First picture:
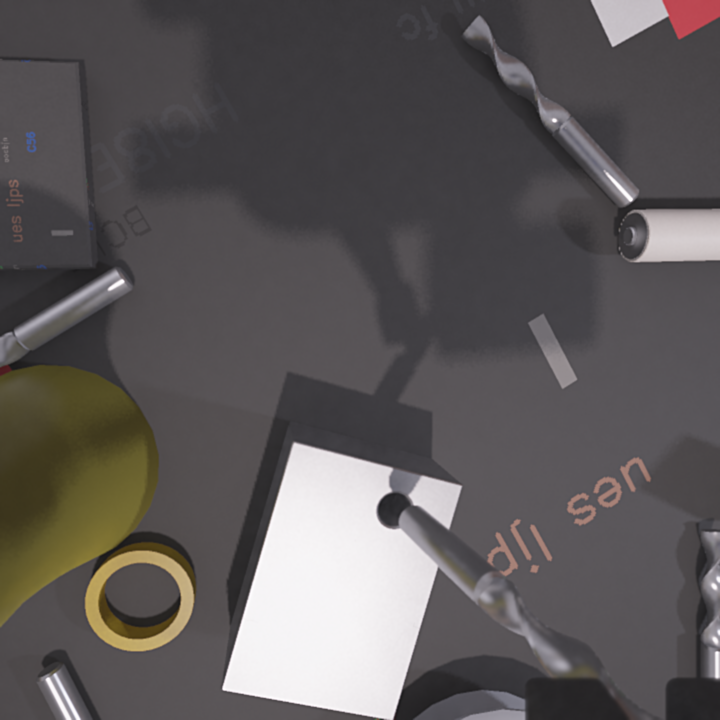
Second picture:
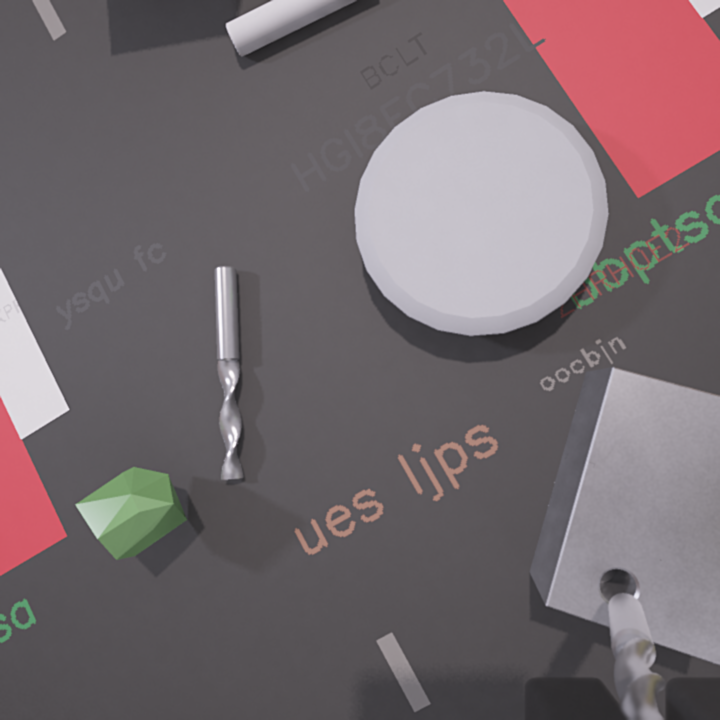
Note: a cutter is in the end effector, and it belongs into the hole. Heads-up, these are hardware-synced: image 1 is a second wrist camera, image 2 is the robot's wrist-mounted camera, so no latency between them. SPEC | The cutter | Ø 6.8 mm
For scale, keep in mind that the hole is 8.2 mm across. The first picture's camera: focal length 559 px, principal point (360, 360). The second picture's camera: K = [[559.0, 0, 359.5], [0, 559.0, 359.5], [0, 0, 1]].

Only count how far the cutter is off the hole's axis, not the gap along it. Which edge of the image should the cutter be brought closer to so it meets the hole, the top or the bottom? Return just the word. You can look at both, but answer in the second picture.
top
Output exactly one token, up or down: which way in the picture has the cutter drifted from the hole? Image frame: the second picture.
down
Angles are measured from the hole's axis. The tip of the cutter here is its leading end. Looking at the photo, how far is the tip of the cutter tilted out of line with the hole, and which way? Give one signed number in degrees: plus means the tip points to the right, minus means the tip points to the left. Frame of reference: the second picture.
14°
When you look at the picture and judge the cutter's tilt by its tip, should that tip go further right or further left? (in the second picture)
The tip should go further left.
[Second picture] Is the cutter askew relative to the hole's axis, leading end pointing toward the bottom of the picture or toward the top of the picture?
Down
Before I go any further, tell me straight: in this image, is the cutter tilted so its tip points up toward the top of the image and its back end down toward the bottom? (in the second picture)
No
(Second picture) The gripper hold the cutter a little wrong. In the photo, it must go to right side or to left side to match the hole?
Right side
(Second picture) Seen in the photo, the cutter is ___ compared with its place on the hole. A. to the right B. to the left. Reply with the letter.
B
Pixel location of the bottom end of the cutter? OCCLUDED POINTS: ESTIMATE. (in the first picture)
(411, 518)
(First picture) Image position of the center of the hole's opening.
(395, 510)
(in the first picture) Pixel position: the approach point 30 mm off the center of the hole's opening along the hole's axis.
(430, 564)
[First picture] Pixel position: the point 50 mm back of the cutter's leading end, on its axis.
(583, 673)
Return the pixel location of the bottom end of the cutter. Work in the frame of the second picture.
(625, 609)
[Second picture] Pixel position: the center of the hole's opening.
(618, 587)
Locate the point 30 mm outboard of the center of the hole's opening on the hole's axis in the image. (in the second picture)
(668, 642)
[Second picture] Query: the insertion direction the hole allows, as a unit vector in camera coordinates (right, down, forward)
[0.15, 0.07, 0.99]
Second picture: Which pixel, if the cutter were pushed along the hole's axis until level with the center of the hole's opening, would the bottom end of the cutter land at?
(612, 593)
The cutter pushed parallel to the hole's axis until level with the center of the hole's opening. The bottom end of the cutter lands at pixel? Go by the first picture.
(401, 503)
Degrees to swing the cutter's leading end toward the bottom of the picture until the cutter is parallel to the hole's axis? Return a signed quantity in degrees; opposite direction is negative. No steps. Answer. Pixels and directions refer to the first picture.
6
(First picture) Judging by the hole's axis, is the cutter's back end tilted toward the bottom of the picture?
Yes
